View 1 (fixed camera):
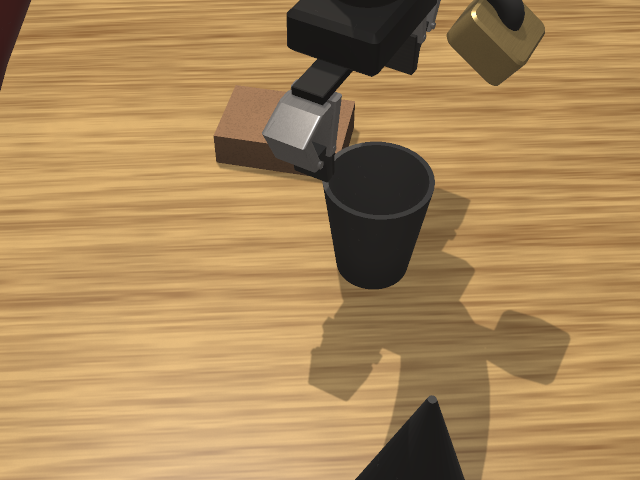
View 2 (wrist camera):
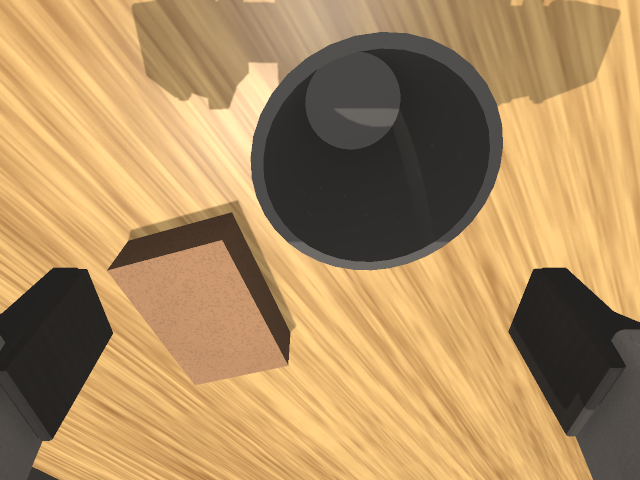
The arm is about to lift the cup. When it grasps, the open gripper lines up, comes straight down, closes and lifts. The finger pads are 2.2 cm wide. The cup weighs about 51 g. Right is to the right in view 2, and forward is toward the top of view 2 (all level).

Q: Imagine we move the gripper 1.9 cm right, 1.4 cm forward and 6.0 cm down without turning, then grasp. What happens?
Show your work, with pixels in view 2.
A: Open fingertips: (218, 160) and (508, 161)
Their height above the table: 4.6 cm
Way in: clear.
The fingers overlap it by 3.3 cm from their tips.
Width at the pads: 6.8 cm
Once gripped, the pads press on it about 10° from head-on.
Weight: about 51 g
Center of mass: (360, 126), 1.1 cm horizontally from the middle of where it's gripped
The pads can hold that.
Answer: It's held firmly, and lifts cleanly.
